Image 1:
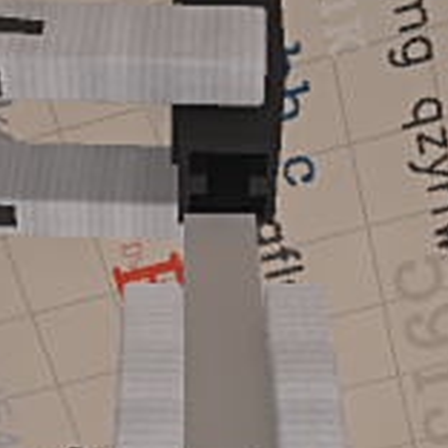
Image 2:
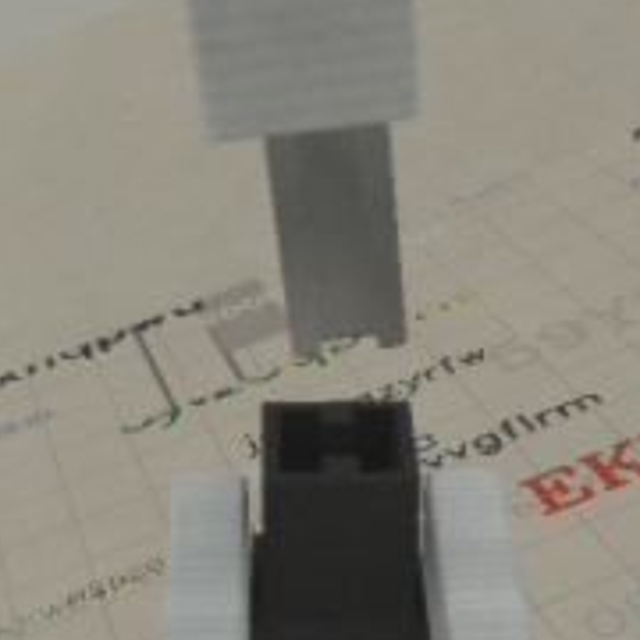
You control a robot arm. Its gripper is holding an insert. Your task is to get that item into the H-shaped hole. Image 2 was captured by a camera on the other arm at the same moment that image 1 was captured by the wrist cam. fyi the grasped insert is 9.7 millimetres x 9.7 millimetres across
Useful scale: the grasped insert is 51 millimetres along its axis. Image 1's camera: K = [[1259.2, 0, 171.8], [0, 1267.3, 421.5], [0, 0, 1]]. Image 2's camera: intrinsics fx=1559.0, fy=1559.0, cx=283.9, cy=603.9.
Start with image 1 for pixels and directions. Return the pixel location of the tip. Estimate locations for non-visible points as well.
(218, 242)
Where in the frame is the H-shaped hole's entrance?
(227, 186)
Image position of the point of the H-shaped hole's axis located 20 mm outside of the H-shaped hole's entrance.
(229, 277)
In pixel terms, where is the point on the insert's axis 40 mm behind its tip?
(226, 434)
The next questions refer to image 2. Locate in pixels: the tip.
(348, 328)
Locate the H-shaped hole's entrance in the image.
(338, 438)
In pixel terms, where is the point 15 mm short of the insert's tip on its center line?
(330, 163)
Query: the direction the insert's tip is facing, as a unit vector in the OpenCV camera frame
[0.12, 0.79, 0.60]
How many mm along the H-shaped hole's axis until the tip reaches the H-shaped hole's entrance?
12 mm
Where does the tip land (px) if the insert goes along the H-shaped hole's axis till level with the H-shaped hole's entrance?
(346, 446)
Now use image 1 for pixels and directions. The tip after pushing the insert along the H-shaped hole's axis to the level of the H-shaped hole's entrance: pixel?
(217, 189)
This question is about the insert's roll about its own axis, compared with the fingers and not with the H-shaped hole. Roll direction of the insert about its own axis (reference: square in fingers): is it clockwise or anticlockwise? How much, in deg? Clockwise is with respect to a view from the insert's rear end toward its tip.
0 degrees
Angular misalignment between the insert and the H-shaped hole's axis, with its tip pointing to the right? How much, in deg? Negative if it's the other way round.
-1
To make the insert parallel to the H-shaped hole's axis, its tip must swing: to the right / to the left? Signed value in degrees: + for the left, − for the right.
-1
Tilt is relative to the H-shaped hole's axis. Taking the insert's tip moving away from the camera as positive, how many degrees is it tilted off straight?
6°
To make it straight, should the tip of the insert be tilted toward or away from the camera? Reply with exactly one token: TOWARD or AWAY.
TOWARD
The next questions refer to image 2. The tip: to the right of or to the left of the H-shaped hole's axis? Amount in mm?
right, 1 mm
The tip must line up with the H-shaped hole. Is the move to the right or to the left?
left
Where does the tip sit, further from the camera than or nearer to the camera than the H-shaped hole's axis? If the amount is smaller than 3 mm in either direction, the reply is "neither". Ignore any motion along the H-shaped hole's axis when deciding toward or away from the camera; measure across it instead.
neither
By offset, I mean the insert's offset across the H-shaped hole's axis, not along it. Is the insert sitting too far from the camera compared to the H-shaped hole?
No
